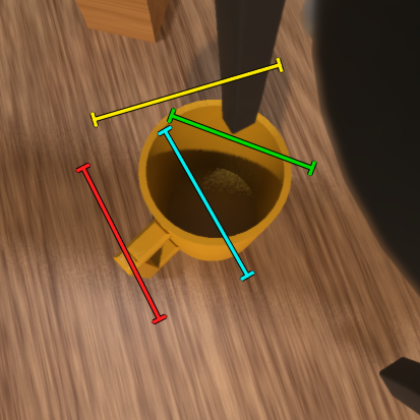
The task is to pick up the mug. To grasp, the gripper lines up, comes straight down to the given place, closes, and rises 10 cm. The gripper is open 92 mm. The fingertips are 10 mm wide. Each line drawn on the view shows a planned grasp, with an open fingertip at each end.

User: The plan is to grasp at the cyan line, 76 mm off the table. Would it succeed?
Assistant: Yes.
